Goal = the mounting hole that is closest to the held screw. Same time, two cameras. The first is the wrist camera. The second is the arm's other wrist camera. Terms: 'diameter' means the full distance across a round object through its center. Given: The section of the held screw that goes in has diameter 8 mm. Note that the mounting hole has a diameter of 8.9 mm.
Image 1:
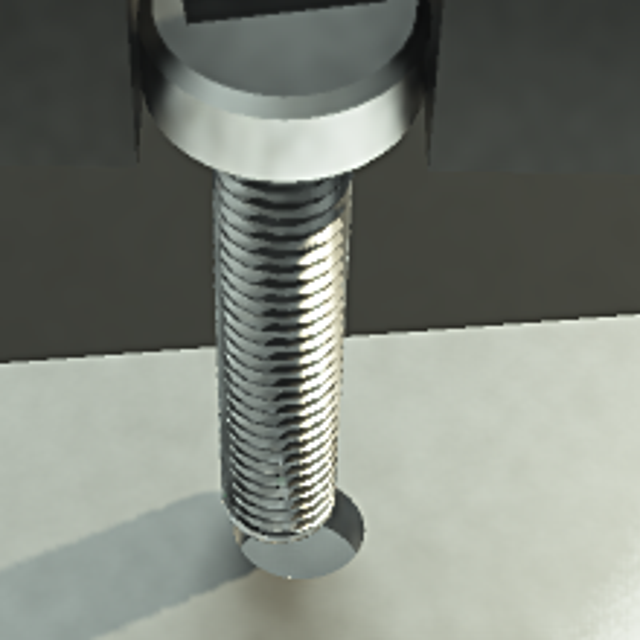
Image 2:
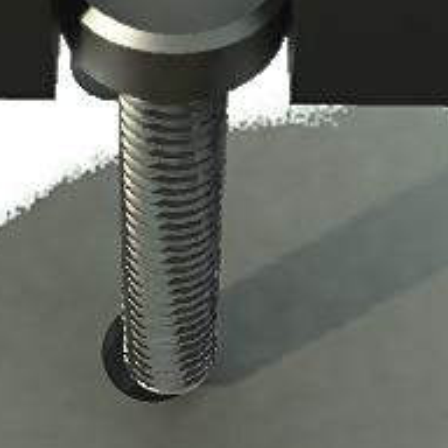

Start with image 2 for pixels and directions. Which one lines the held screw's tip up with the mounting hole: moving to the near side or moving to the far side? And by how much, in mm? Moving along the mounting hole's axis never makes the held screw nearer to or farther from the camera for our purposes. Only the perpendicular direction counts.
Far side, 1.1 mm

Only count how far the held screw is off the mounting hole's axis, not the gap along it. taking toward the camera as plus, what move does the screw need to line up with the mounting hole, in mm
-1.1 mm

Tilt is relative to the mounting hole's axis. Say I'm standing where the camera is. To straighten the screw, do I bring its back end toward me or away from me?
Toward

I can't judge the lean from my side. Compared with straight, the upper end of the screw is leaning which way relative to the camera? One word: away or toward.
away

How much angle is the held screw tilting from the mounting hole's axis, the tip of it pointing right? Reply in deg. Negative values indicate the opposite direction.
-1

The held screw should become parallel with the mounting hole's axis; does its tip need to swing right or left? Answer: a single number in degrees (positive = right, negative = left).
1

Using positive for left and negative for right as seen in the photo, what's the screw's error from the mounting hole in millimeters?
-1.4 mm

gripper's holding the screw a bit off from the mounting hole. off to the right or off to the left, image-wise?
to the right

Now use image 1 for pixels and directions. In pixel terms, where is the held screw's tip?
(278, 494)

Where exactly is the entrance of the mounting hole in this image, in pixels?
(299, 527)

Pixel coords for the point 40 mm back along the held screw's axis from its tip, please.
(283, 96)

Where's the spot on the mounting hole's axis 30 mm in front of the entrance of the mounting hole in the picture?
(313, 177)

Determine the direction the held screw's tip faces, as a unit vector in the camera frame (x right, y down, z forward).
[0.00, 0.73, 0.68]

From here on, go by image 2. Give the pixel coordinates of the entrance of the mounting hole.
(152, 351)

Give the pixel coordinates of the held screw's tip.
(169, 355)

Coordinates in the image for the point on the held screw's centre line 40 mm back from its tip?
(173, 35)

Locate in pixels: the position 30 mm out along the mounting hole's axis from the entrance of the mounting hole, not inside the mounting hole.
(145, 203)

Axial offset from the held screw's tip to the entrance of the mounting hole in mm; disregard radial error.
1.9 mm

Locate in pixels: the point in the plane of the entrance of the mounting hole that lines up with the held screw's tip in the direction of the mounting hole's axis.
(169, 363)

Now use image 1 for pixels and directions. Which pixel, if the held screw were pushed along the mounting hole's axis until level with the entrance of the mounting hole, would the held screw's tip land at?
(277, 514)
